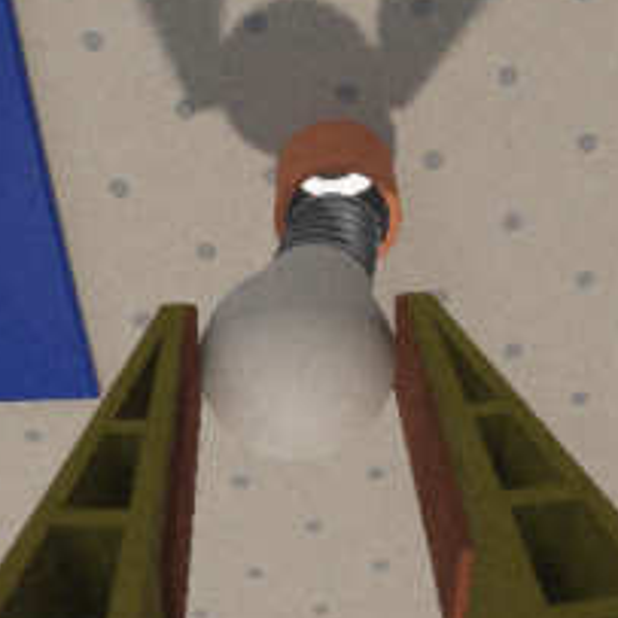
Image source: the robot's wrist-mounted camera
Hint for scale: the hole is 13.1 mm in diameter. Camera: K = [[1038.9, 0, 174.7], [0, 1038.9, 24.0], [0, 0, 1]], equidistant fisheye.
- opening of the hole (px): (337, 220)
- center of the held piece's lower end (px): (334, 230)
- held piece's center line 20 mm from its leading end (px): (306, 331)
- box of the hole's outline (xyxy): [285, 172, 390, 266]
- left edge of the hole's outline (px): (285, 223)
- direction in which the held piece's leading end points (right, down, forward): [0.28, -0.37, 0.88]
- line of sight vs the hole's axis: 27°
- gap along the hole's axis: 2.4 mm
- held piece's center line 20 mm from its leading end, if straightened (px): (338, 317)
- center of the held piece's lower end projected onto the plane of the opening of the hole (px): (334, 221)

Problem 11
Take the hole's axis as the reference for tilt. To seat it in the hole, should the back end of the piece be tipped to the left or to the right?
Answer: right

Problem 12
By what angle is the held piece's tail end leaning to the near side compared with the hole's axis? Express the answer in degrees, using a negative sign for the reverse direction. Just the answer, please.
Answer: -6

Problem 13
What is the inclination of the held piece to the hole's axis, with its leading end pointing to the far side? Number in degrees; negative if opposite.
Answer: -6
